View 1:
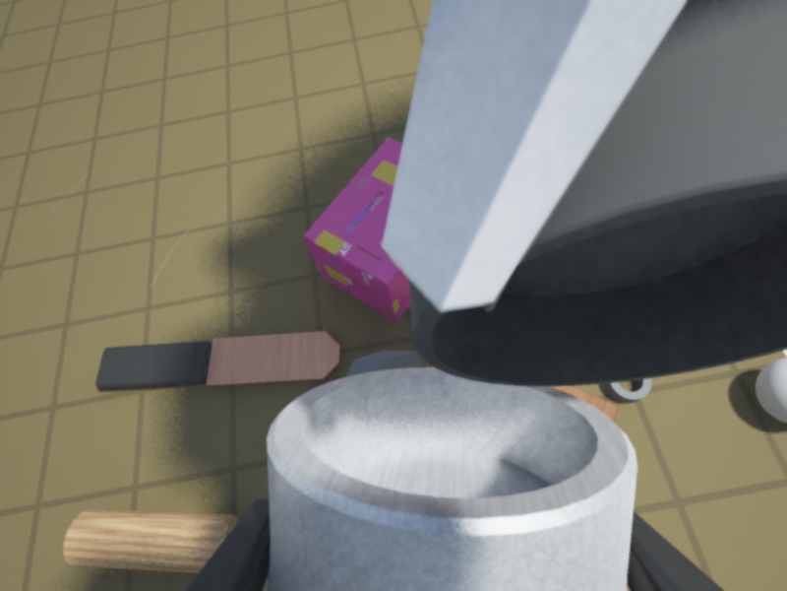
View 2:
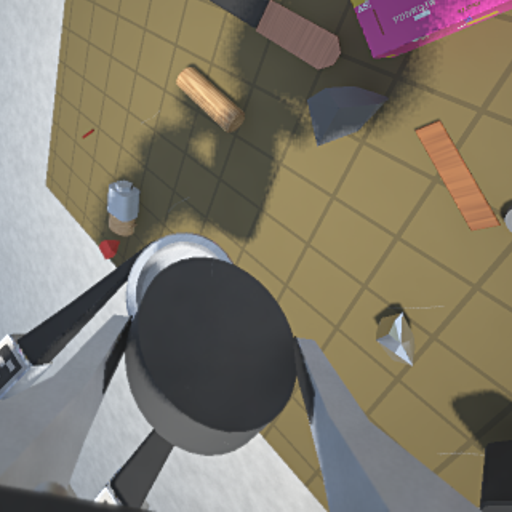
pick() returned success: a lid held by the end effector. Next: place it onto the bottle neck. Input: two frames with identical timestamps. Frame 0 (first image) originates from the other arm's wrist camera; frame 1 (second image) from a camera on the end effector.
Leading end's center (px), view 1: (651, 327)
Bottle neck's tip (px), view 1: (444, 417)
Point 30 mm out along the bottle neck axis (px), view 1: (450, 189)
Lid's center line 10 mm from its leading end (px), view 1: (628, 247)
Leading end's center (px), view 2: (201, 355)
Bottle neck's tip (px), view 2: (183, 289)
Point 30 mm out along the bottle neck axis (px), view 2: (177, 278)
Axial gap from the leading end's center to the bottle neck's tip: 14.9 mm
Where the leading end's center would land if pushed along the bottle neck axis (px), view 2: (202, 354)
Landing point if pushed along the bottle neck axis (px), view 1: (638, 455)

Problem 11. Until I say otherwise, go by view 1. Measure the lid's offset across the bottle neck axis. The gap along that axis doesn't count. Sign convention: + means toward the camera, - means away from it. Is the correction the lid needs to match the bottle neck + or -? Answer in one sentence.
The correction is -.

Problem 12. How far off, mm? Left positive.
-23.1 mm

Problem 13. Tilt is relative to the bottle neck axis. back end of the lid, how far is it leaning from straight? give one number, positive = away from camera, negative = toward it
+32°

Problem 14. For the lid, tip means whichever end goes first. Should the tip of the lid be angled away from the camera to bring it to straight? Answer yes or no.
yes

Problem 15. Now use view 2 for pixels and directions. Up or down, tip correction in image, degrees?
Up 26°

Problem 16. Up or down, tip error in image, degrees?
Down 26°
